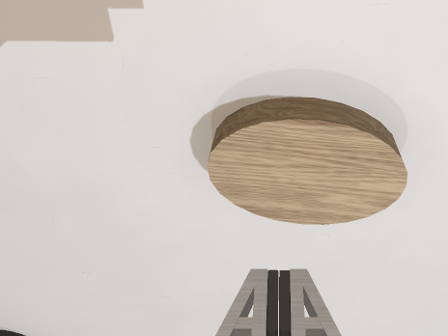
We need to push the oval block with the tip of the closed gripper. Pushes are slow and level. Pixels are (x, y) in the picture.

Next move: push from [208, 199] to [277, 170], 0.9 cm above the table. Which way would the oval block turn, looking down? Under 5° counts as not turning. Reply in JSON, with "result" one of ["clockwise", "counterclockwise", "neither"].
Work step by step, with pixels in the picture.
In the picture, it goes mostly right.
The center of mass is at [307, 163]. Projected to the push's height, it's at [306, 158].
The push's line passes through the center of mass.
Pushing right, through the center of mass, slides it with almost no turn.
Answer: {"result": "neither"}
